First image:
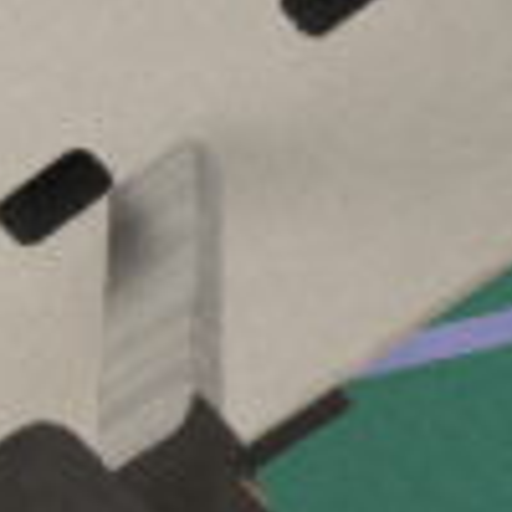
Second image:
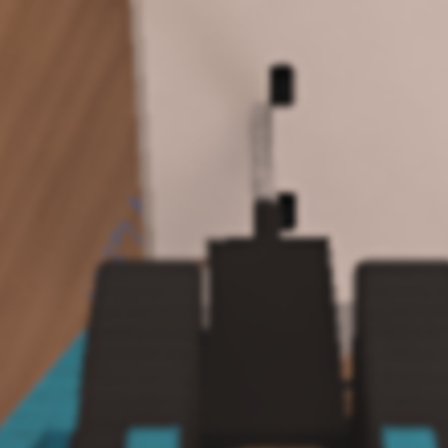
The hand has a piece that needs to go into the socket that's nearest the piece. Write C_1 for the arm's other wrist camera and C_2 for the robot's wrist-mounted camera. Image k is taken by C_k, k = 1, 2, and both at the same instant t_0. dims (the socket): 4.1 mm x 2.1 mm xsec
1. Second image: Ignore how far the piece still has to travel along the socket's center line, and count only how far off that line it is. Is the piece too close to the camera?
No.

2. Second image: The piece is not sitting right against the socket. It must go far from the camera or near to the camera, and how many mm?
Near to the camera, by 3 mm.

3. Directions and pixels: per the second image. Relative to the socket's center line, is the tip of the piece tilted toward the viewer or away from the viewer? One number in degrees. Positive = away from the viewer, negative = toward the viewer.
1

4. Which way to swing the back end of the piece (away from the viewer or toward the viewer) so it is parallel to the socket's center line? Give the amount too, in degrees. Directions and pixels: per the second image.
1 degree away

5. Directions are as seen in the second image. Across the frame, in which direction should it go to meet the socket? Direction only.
right

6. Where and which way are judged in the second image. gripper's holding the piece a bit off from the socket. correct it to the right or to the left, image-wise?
to the right
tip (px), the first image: [164, 182]
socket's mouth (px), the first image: [53, 197]
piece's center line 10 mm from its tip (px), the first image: [160, 368]
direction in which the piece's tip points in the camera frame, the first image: [0.04, -0.33, 0.94]
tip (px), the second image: [260, 121]
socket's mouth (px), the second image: [281, 85]
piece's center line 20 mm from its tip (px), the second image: [267, 278]
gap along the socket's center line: 0.0 cm
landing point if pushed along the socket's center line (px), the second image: [260, 120]
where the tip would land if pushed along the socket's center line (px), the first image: [164, 179]
